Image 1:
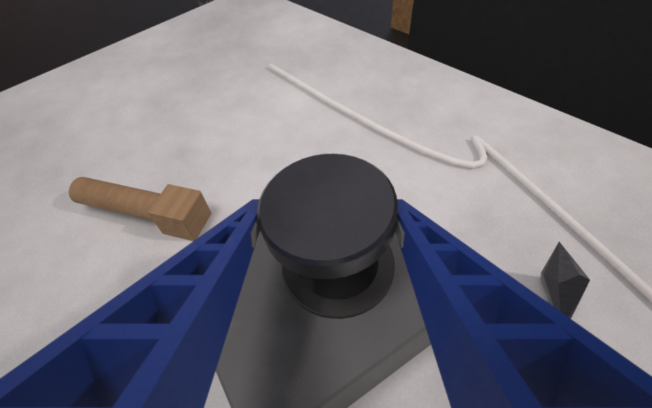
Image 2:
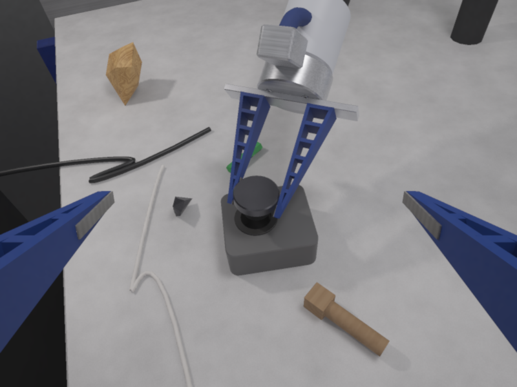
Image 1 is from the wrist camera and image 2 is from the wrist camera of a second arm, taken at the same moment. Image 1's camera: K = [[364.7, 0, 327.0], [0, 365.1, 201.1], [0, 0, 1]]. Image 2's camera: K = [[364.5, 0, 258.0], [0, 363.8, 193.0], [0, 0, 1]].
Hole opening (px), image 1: (337, 261)
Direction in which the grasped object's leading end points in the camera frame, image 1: [0.09, 0.62, 0.78]
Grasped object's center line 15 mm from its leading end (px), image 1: (329, 220)
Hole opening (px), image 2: (256, 216)
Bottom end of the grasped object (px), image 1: (333, 246)
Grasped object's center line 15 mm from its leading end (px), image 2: (256, 198)
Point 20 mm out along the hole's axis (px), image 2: (254, 202)
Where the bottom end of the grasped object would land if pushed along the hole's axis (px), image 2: (257, 216)
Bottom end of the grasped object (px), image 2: (256, 209)
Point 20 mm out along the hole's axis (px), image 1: (336, 229)
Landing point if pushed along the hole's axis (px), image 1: (334, 262)

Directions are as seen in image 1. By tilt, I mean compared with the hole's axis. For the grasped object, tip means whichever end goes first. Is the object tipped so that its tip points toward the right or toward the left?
Its tip points toward the right.

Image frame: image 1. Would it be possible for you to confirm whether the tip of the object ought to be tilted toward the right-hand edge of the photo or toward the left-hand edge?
It ought to be tilted toward the left-hand edge.
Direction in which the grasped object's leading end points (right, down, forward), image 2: [0.02, 0.64, 0.77]
